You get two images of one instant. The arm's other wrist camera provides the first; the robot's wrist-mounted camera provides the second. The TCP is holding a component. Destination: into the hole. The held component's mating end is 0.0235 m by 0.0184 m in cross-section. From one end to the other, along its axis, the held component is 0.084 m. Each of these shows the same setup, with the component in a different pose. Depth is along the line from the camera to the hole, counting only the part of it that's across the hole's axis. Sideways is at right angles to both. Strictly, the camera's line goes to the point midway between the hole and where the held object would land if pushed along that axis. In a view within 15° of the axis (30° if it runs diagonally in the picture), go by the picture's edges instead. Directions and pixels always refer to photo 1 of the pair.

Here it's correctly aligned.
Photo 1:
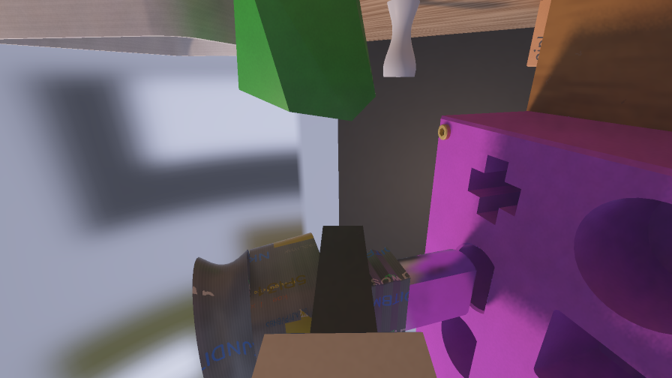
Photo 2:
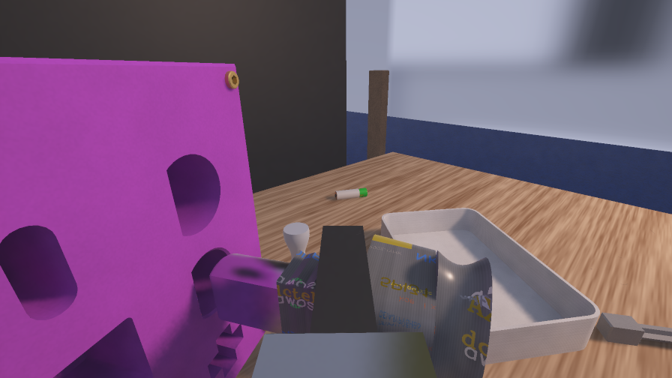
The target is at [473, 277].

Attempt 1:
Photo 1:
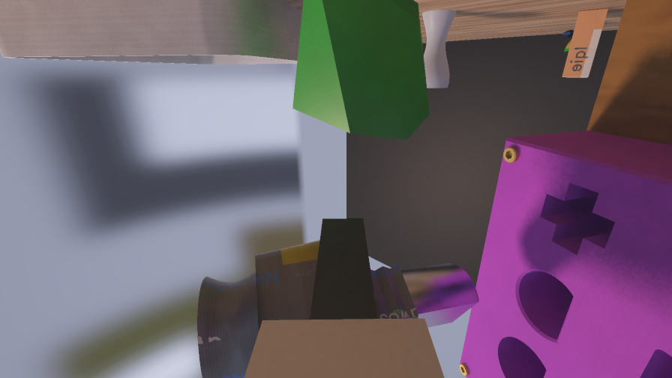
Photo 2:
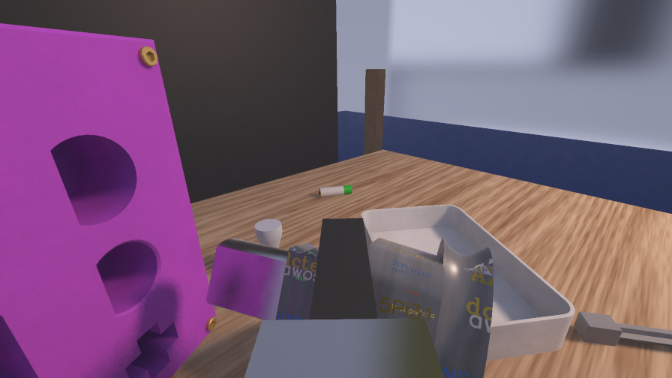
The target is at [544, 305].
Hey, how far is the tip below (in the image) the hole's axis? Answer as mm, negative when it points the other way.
-11
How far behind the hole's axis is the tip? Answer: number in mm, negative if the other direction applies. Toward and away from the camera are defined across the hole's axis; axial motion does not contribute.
8
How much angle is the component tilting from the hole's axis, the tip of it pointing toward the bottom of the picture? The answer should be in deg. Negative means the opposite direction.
2
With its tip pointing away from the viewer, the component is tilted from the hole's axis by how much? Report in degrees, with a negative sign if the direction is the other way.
3
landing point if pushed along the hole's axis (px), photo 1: [516, 280]
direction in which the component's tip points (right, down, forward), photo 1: [0.95, -0.05, 0.30]
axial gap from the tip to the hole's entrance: 28 mm

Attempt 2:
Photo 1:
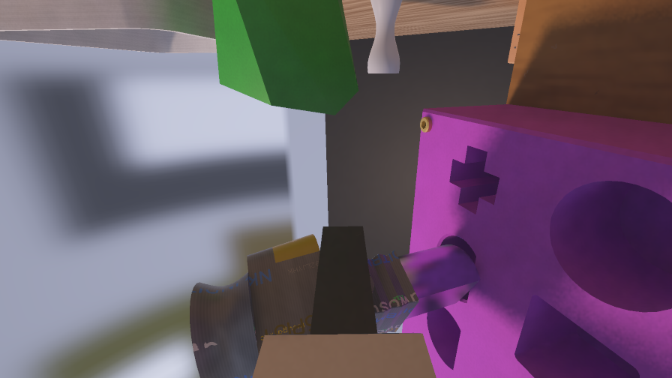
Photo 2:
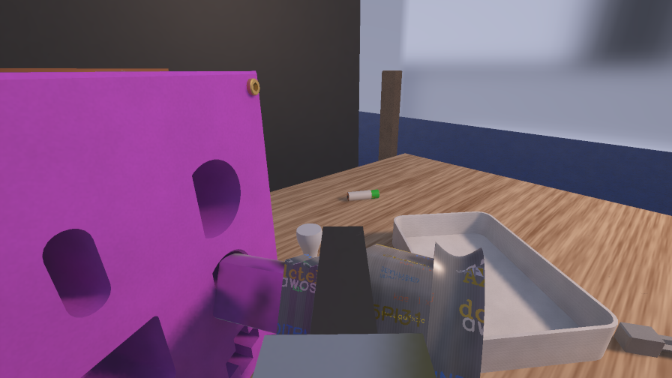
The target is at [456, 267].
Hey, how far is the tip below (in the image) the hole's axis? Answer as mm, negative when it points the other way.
3
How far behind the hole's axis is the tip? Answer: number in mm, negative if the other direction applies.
-1
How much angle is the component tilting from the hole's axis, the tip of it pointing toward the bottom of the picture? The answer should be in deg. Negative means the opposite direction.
-1
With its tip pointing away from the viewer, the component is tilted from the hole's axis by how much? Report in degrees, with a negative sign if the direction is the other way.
-1
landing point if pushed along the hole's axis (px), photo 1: [460, 274]
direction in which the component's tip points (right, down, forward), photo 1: [0.94, -0.16, 0.29]
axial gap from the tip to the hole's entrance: 1 mm

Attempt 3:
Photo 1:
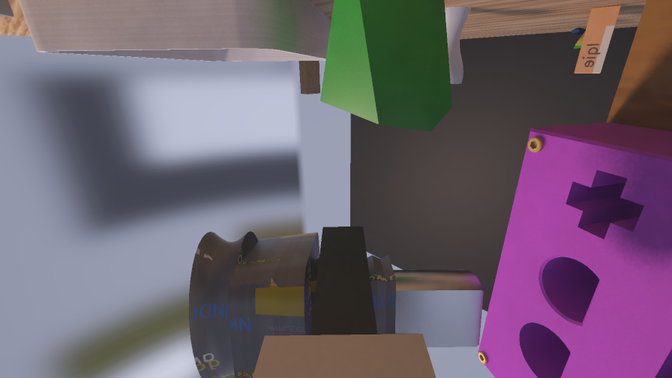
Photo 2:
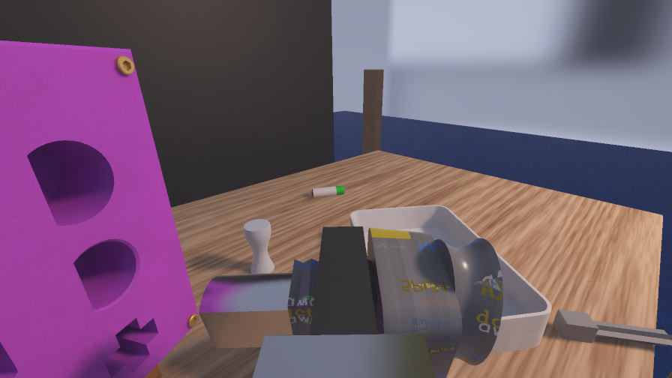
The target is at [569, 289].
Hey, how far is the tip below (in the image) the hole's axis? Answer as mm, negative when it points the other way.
-3
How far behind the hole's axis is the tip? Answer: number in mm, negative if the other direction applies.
-4
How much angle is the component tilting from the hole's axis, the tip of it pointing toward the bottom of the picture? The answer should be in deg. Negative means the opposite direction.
13
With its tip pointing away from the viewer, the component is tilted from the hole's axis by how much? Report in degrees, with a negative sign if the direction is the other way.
-12
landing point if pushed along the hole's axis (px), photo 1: [575, 279]
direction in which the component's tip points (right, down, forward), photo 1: [1.00, -0.01, -0.01]
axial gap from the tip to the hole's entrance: 45 mm

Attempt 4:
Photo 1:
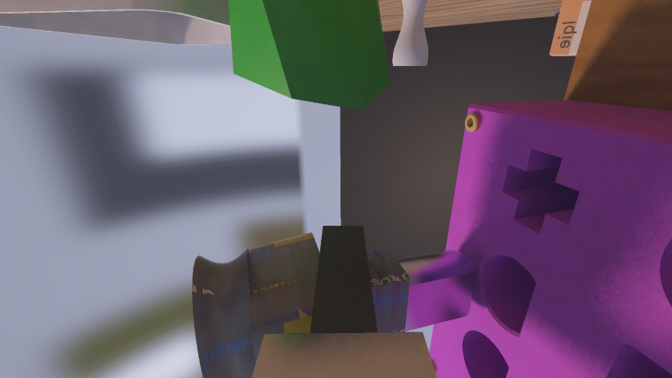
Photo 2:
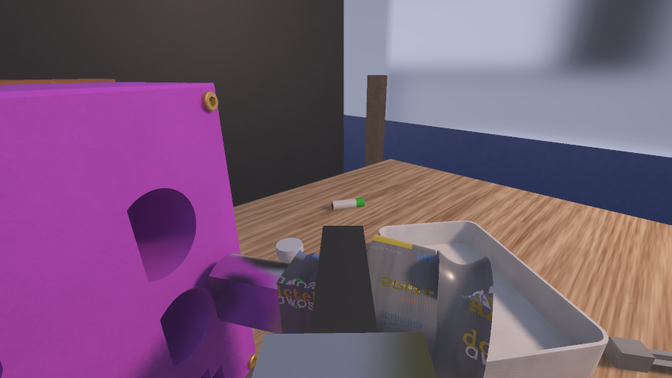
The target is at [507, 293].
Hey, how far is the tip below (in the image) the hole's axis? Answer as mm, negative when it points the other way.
-7
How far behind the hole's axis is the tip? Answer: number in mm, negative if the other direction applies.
15
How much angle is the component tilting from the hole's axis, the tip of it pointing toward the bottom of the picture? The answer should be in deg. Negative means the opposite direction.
0
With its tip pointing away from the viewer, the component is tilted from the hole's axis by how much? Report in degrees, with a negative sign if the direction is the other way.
0
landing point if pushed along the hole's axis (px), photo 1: [472, 279]
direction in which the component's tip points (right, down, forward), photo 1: [0.96, -0.11, 0.26]
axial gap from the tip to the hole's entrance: 5 mm
